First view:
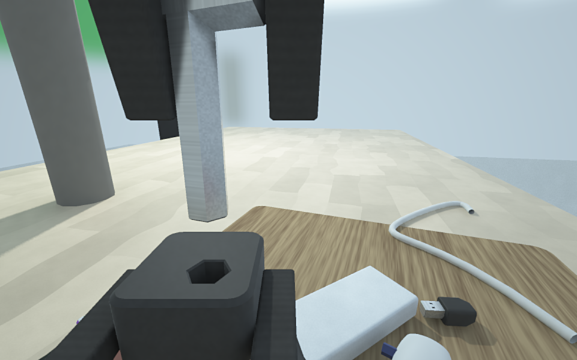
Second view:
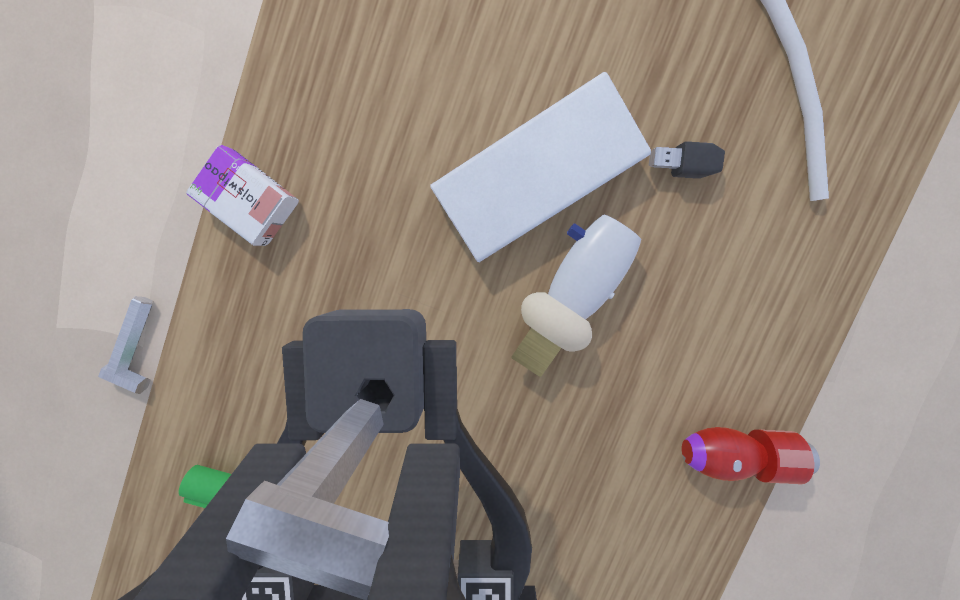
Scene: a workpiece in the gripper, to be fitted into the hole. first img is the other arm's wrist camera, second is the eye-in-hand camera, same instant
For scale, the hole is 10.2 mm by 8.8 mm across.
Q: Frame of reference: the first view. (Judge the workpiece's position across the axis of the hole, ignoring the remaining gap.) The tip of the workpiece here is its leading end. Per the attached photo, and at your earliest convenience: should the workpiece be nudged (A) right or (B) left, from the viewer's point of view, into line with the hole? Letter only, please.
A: B

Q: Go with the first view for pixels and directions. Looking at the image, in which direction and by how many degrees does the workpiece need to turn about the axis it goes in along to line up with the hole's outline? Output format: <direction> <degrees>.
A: counterclockwise 19

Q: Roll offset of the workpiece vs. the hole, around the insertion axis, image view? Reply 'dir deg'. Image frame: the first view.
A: cw 19

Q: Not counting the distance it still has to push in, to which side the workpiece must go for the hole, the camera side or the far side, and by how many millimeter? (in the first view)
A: To the far side, 0.9 mm.

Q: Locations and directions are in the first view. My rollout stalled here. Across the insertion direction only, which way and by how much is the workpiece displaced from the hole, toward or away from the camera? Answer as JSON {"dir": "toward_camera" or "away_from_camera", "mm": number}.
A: {"dir": "toward_camera", "mm": 0.9}
